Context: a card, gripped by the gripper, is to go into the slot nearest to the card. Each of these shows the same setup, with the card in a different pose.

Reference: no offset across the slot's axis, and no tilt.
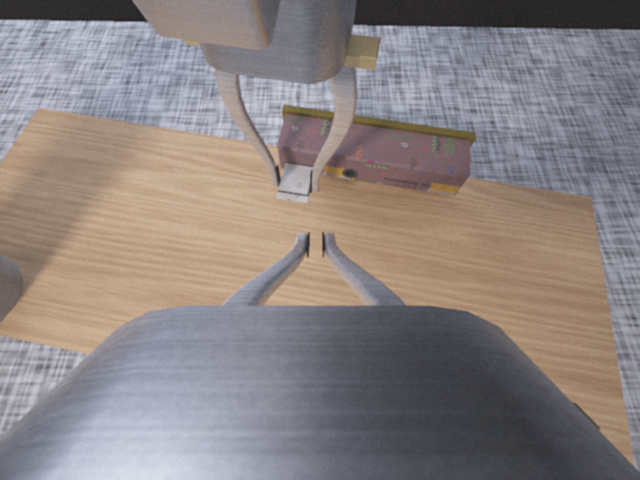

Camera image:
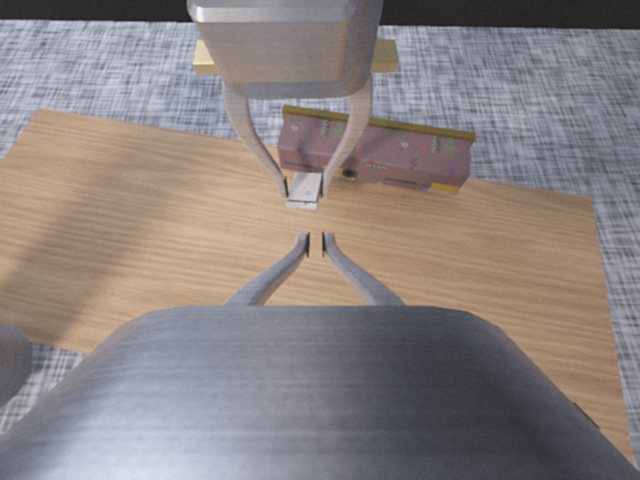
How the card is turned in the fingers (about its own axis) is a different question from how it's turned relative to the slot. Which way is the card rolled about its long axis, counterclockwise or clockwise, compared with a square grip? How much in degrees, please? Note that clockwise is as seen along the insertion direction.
11° counterclockwise

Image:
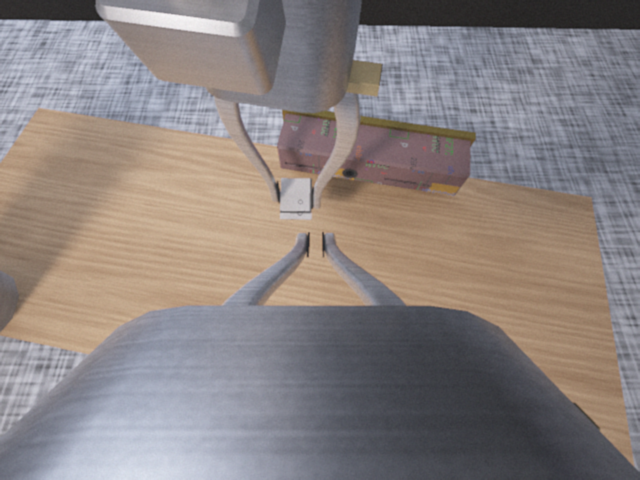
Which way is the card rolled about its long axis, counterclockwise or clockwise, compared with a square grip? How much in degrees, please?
1° clockwise
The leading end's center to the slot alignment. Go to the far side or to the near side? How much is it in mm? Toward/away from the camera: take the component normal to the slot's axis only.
2 mm to the far side

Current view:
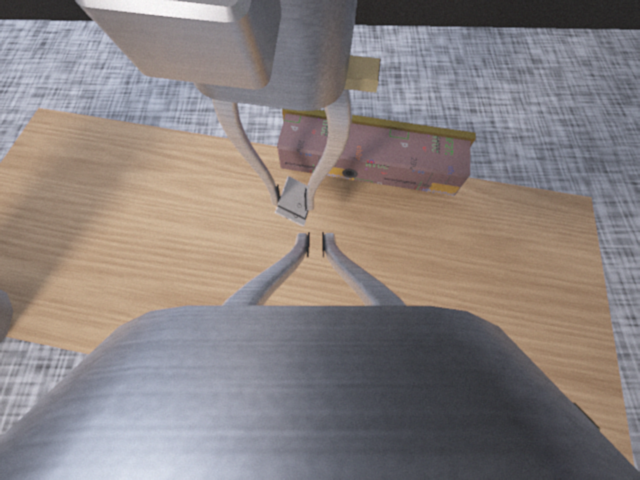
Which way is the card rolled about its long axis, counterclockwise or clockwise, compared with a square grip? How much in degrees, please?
30° clockwise
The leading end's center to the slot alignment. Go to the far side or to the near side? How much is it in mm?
3 mm to the far side

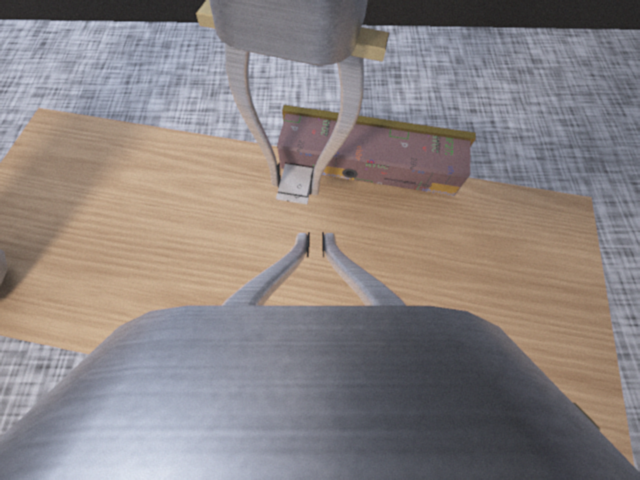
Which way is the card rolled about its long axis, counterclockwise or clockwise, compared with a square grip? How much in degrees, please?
1° counterclockwise
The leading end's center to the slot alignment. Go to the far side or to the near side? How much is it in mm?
0 mm
